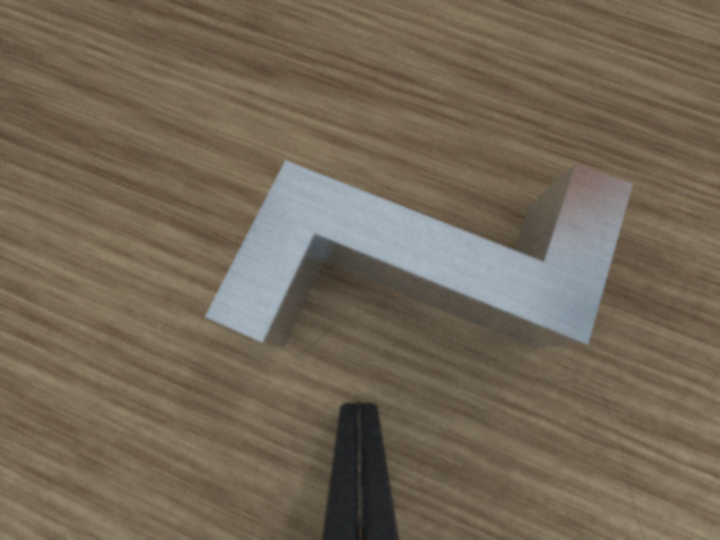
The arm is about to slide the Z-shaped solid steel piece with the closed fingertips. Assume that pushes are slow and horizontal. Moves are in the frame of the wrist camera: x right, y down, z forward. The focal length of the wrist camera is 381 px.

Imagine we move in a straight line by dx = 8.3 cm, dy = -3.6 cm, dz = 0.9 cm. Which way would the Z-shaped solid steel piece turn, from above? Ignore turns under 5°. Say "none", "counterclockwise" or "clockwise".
counterclockwise

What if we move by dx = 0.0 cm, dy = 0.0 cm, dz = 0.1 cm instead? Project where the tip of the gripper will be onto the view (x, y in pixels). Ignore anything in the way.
(358, 406)

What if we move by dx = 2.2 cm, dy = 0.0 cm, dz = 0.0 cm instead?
(430, 408)
